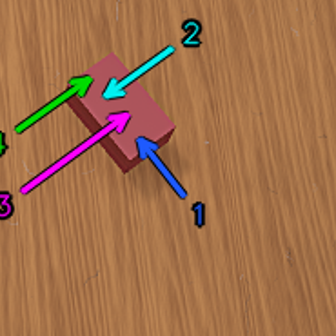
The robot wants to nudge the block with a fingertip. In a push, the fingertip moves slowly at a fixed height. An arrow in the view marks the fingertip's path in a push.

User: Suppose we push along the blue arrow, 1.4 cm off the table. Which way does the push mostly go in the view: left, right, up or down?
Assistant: up

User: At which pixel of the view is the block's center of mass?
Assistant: (118, 113)

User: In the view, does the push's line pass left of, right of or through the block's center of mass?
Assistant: Through it

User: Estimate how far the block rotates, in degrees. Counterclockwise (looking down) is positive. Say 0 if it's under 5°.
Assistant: 0
